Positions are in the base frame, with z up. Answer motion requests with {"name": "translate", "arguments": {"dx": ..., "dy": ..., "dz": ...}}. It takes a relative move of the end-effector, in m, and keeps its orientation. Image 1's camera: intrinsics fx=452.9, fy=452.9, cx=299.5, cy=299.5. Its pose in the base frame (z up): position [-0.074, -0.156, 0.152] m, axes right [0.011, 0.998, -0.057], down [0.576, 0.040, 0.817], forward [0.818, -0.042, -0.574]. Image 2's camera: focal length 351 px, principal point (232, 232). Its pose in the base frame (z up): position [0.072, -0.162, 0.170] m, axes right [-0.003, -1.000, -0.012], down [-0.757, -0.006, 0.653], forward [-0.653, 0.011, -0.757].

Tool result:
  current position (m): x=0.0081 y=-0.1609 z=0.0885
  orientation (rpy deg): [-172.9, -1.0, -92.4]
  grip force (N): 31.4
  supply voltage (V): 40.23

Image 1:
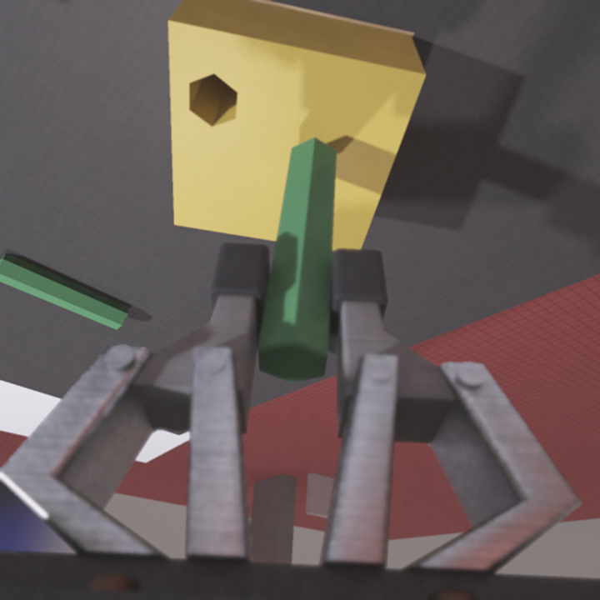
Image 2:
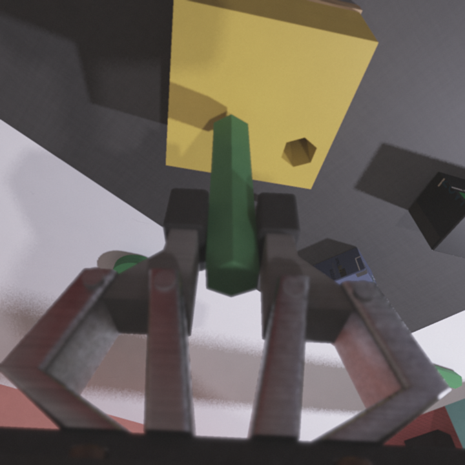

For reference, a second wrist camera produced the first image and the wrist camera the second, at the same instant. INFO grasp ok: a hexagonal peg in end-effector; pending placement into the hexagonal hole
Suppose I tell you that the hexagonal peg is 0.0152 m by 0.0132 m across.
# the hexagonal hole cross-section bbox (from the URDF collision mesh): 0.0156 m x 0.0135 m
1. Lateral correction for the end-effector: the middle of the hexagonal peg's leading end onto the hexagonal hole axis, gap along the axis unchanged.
{"name": "translate", "arguments": {"dx": -0.0140, "dy": -0.0290, "dz": -0.0011}}

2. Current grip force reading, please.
31.4 N
